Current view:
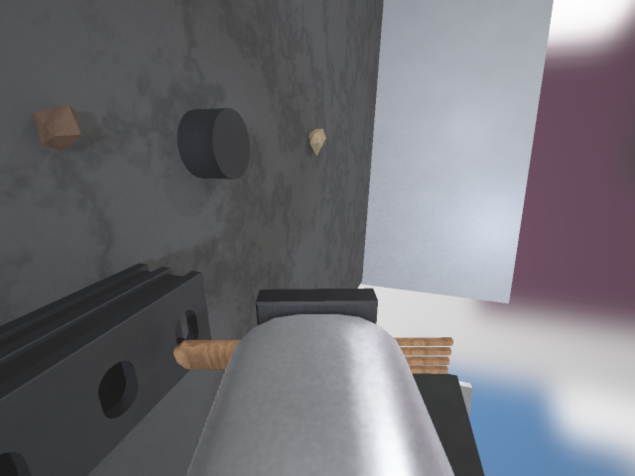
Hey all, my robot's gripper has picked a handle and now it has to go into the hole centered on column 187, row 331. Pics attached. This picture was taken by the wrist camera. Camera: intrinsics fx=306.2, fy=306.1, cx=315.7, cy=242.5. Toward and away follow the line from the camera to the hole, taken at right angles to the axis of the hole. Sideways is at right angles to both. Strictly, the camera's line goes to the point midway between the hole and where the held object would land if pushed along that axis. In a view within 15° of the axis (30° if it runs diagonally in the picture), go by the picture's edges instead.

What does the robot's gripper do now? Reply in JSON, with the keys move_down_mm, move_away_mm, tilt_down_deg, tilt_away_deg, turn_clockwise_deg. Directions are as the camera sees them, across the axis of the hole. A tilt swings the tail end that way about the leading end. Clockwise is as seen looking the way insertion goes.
{"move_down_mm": -10.4, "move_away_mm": 11.9, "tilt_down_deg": 11, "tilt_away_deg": -6, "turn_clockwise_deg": 11}

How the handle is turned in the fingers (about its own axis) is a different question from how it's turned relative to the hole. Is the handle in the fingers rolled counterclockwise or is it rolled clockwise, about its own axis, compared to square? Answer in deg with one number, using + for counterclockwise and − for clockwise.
11

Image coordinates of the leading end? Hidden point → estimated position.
(178, 354)

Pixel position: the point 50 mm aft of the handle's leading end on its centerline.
(291, 355)

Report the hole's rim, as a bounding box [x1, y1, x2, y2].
[175, 310, 198, 353]

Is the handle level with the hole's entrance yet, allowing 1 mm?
No

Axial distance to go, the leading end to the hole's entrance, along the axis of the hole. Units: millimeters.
8.0 mm

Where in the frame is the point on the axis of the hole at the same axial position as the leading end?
(201, 334)

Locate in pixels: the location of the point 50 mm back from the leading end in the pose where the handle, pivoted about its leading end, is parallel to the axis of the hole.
(284, 379)

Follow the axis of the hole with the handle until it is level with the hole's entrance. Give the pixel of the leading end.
(163, 351)
